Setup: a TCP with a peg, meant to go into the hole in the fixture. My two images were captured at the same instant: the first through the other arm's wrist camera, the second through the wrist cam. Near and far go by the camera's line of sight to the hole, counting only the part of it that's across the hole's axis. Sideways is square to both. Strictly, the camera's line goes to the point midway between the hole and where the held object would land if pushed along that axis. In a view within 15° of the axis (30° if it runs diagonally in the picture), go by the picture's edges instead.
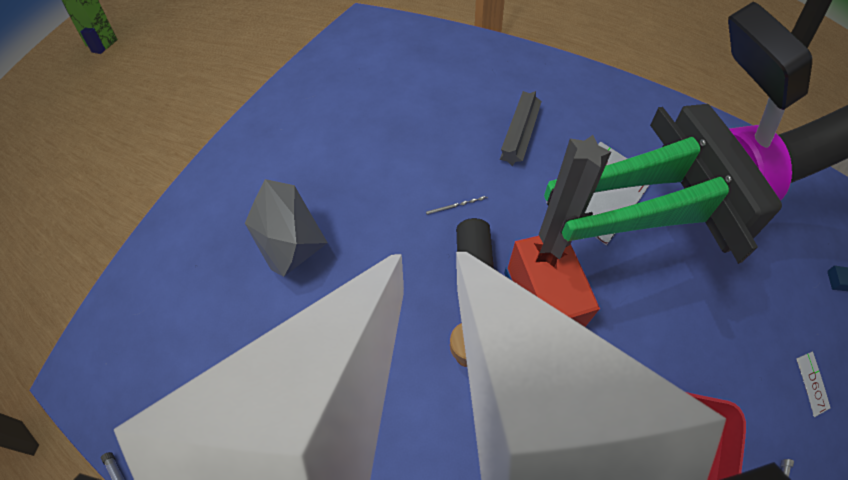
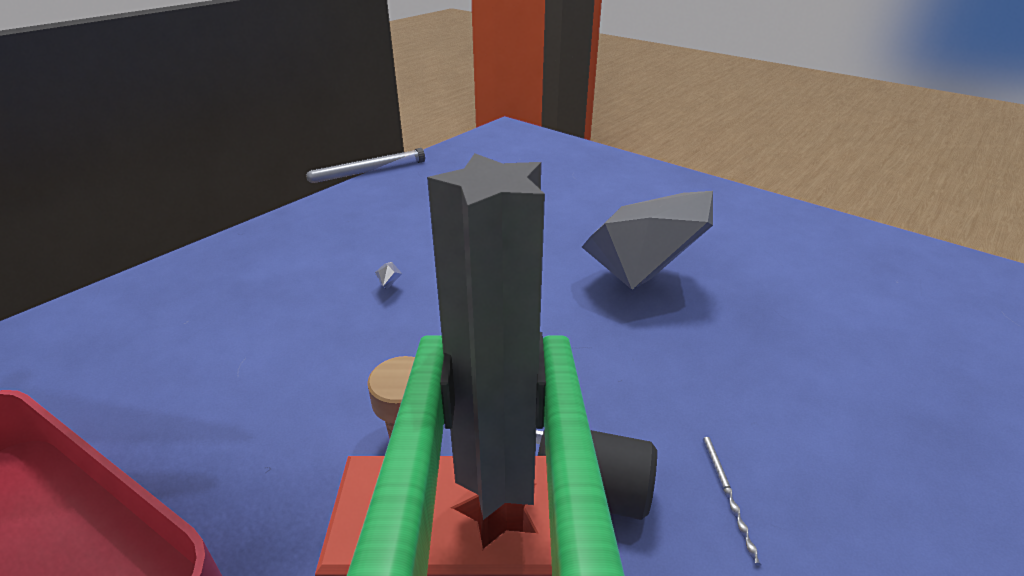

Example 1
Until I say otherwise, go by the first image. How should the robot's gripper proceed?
It's lined up and straight, so slide it straight in.
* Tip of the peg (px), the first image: (552, 244)
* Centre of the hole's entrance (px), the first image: (549, 252)
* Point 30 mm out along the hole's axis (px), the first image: (558, 230)
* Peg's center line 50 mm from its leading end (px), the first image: (570, 201)
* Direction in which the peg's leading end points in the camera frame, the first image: [0.03, 0.53, 0.85]
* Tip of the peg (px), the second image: (498, 482)
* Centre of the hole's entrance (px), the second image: (498, 507)
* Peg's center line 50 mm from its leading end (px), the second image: (495, 354)
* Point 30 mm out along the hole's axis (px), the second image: (497, 442)
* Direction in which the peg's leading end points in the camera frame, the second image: [0.00, 0.81, 0.58]
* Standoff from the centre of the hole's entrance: 11.9 mm
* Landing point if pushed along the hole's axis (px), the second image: (498, 507)
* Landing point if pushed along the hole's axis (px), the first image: (549, 253)
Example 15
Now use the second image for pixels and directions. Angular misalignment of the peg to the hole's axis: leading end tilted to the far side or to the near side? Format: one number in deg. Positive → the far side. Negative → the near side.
0.0
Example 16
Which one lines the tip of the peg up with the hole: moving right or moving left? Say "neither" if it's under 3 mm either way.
neither
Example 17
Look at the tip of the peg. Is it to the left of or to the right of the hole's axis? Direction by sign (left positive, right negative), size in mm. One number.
0.0
